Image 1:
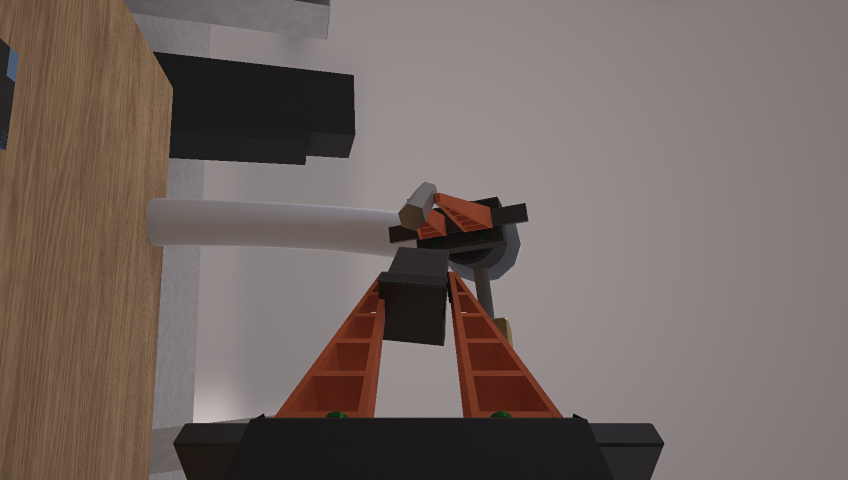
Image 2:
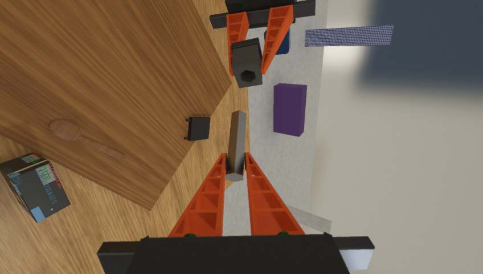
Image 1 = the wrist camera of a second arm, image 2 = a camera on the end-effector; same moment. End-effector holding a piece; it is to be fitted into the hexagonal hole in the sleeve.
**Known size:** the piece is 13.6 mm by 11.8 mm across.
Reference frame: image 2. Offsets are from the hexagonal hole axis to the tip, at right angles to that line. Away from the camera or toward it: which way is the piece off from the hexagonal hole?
away
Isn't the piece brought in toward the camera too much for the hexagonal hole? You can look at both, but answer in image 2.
No
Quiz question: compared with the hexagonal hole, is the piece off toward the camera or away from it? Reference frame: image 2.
Away from it
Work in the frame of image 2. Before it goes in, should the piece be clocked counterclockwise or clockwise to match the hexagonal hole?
counterclockwise
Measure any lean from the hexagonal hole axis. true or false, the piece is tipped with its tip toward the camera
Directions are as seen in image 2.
false
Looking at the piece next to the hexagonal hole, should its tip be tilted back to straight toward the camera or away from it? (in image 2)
Its tip should be tilted back toward the camera.
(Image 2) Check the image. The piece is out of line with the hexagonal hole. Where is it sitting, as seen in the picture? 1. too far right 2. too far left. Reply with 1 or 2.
2
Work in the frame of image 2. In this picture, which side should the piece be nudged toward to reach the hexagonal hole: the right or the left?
It should be nudged toward the right.
